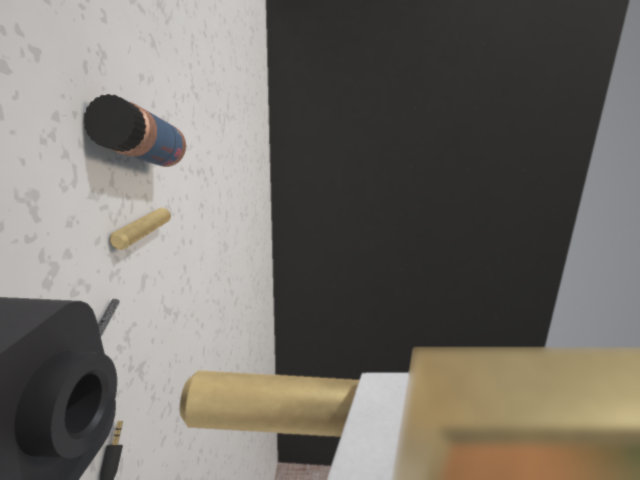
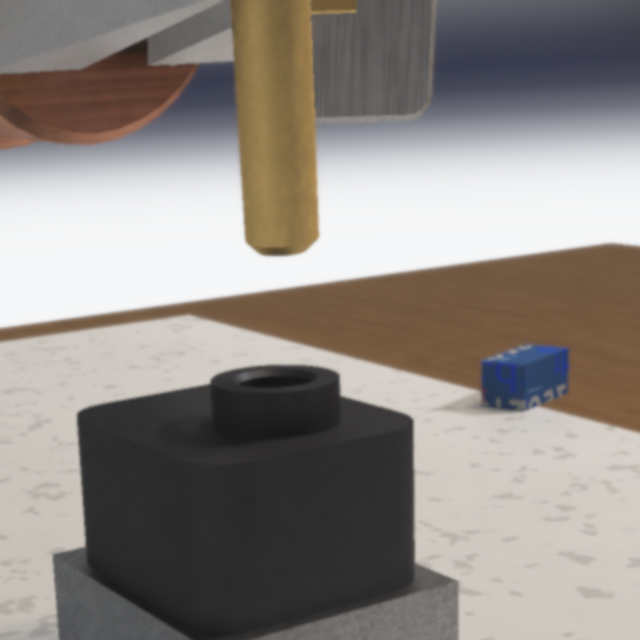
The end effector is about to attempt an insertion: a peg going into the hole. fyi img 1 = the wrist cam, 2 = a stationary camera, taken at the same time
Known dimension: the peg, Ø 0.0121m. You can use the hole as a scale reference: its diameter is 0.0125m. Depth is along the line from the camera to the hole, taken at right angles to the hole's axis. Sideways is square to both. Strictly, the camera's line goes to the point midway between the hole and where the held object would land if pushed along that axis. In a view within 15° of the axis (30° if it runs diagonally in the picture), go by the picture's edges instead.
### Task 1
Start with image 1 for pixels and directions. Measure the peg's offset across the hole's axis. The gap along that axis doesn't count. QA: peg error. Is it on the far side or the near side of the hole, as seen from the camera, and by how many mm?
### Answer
Far side, 1.4 mm
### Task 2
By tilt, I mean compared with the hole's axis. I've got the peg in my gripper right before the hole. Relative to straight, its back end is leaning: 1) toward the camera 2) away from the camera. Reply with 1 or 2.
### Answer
2
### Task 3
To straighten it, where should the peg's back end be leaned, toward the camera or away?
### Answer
It should be leaned toward the camera.
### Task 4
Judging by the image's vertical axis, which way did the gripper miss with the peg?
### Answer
Up
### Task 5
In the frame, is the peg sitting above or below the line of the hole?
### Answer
Above
